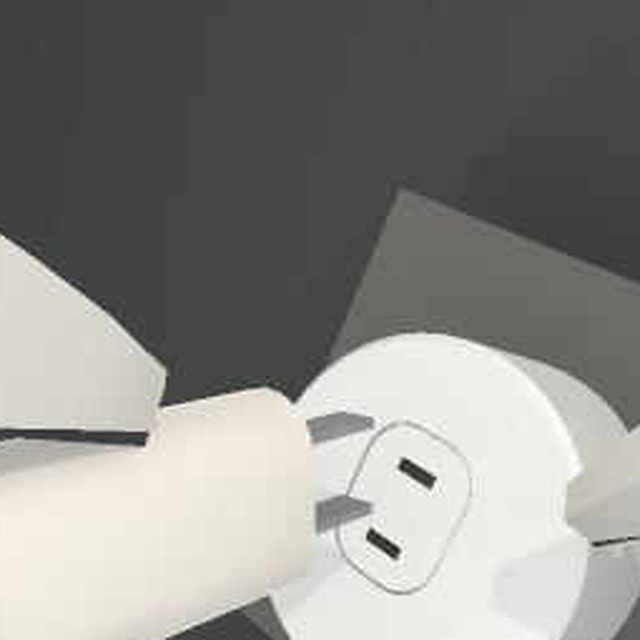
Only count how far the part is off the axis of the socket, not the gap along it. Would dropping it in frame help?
Yes
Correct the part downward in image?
Yes
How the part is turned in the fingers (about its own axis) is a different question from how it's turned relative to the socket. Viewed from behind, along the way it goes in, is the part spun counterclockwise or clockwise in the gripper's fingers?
counterclockwise
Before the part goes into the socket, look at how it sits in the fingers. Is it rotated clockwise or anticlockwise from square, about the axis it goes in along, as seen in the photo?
It's rotated anticlockwise from square.
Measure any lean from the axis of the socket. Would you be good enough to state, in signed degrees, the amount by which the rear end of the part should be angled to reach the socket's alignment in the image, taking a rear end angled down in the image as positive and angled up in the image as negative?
-14°
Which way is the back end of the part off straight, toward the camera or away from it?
Away from the camera, by 7°.
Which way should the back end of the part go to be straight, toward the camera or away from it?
Toward the camera, by 7°.
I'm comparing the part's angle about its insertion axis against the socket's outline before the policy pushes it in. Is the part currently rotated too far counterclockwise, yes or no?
Yes.
